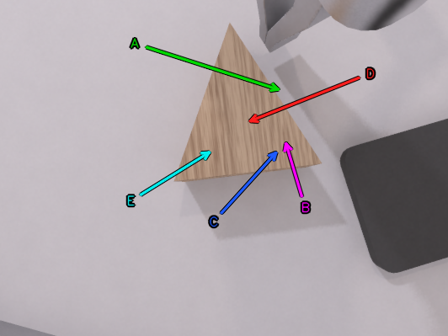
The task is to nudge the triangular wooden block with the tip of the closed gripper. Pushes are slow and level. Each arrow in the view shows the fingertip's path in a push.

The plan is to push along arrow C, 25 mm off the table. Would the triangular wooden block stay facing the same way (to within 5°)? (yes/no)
no
